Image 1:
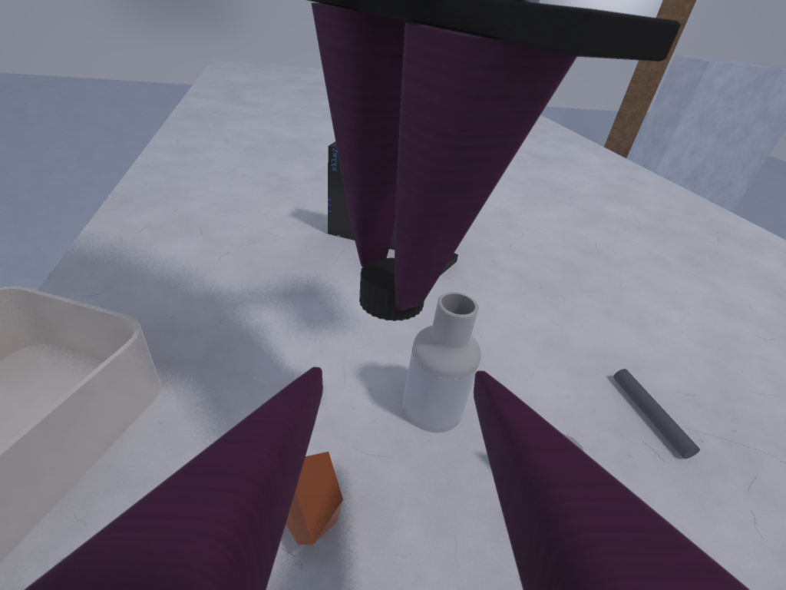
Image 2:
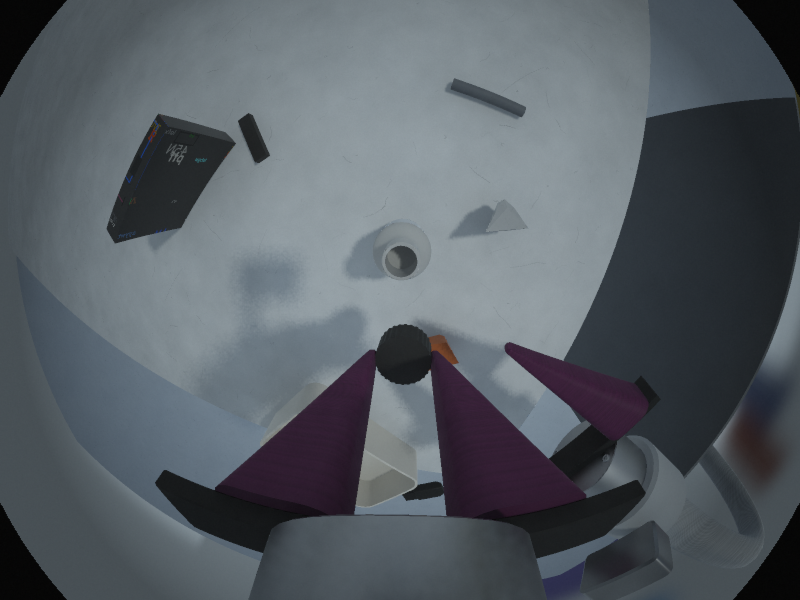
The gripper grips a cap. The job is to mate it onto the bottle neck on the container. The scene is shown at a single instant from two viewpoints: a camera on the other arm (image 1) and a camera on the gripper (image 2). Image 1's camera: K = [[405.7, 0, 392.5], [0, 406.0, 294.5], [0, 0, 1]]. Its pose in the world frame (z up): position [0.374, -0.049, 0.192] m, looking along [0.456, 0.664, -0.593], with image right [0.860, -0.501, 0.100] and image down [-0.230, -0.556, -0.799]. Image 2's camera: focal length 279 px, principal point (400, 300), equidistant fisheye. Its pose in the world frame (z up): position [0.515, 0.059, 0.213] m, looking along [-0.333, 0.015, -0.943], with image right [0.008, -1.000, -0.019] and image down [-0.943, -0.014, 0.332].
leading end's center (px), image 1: (391, 301)
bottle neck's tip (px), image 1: (458, 303)
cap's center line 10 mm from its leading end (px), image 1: (393, 280)
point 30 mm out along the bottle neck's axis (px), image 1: (471, 249)
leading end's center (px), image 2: (405, 347)
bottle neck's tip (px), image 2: (401, 261)
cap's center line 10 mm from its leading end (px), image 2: (403, 358)
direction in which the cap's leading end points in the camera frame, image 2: [0.09, -0.31, 0.95]
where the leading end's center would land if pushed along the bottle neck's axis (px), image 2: (405, 334)
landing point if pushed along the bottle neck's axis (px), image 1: (388, 329)
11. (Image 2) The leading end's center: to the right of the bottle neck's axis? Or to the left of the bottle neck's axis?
right
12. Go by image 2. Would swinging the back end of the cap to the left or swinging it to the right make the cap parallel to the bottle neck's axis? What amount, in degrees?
right, 4°
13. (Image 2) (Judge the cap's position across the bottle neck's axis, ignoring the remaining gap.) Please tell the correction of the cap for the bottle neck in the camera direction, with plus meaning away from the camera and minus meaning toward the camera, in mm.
-40.0 mm
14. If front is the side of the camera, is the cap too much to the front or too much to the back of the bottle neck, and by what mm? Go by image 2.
Too much to the back, 40.0 mm.
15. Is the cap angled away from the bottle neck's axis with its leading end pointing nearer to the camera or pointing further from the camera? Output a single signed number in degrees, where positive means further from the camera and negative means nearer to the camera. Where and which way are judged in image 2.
1
